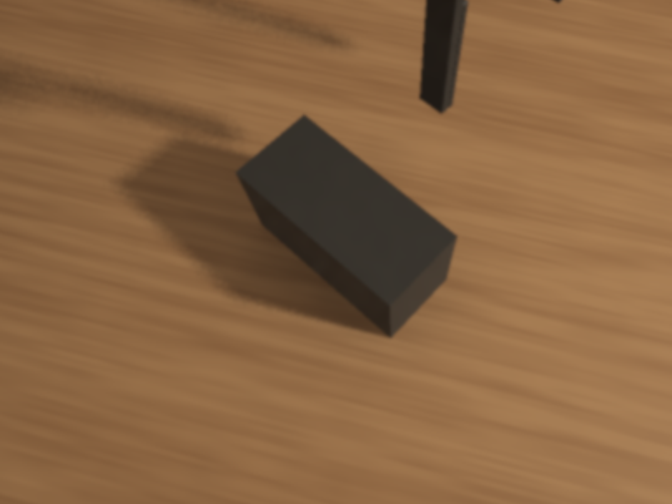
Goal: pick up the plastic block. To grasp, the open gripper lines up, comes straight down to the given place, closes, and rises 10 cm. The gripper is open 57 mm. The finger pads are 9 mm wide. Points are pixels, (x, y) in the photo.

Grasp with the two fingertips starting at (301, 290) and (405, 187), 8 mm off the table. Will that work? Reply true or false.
true
